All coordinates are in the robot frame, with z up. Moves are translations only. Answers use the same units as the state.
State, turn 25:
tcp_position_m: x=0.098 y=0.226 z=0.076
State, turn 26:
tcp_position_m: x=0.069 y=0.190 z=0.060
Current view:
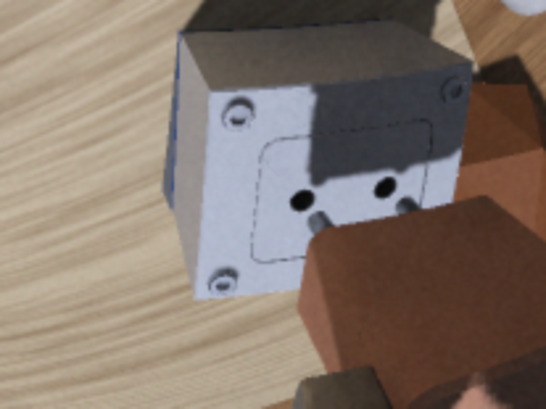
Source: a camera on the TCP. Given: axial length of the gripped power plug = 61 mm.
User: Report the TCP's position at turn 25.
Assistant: x=0.098 y=0.226 z=0.076

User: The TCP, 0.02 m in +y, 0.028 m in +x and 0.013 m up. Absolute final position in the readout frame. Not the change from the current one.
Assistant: x=0.097 y=0.210 z=0.073
